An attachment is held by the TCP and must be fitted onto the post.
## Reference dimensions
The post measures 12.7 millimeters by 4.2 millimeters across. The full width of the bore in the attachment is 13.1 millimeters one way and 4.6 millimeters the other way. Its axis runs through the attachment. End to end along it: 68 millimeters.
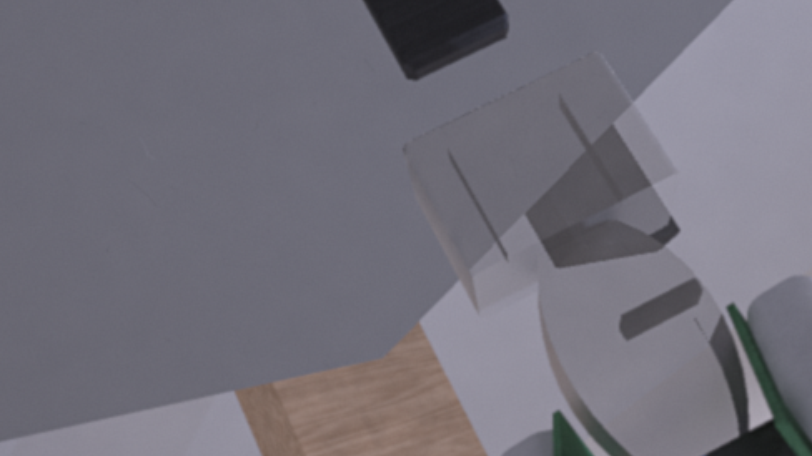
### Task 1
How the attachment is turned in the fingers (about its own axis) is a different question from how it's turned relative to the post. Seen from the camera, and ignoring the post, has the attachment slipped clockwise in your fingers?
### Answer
Yes
